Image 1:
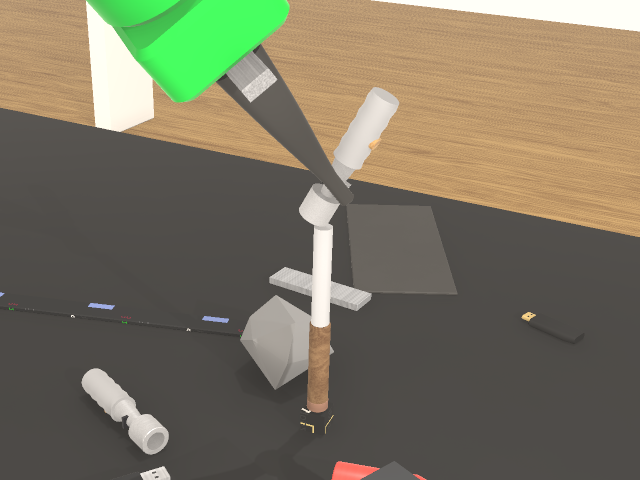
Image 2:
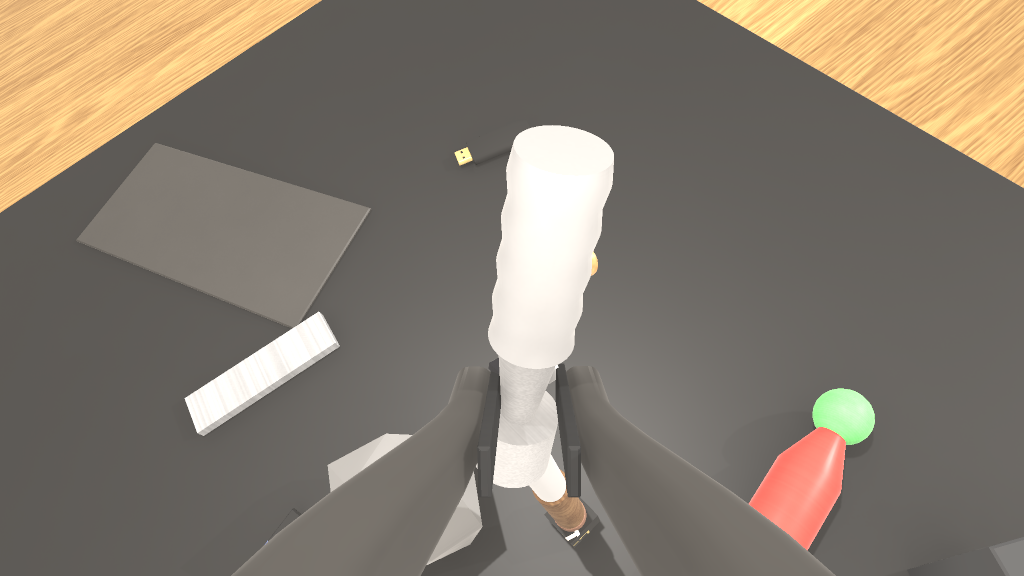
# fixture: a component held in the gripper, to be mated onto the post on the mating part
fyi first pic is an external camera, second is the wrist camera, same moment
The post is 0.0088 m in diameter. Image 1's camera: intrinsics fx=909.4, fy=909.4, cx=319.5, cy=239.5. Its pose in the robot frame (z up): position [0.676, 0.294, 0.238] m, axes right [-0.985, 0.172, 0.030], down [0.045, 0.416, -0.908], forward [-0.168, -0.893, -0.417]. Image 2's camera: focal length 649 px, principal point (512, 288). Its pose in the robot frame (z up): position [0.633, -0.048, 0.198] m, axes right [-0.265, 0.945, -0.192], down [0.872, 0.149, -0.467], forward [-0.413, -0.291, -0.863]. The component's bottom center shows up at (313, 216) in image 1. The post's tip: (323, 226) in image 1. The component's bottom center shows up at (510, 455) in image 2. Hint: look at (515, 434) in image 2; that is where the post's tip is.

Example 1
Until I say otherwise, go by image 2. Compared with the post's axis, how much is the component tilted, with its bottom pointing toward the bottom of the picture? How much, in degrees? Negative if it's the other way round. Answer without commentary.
+21
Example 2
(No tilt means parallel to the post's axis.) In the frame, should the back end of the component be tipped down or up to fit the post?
down
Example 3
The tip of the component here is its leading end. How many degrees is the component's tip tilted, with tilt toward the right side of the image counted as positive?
-16°
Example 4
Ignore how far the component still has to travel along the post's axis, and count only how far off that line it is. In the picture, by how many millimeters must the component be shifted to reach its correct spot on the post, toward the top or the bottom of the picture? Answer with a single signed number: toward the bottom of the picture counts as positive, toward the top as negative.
-5.6 mm
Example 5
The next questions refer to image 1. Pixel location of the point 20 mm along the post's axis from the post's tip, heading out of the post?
(324, 186)
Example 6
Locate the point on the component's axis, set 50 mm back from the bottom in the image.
(367, 127)
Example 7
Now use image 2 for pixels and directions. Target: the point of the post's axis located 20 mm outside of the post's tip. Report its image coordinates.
(494, 404)
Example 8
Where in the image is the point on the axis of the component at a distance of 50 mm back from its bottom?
(546, 249)
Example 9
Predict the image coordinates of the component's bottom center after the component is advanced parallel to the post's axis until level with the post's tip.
(516, 462)
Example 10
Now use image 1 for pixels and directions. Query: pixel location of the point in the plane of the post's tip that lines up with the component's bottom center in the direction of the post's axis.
(312, 228)
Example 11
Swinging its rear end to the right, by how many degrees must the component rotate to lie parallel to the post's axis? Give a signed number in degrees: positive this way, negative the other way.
-26
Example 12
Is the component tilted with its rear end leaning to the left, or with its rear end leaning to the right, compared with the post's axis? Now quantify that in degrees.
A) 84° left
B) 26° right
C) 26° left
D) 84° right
B
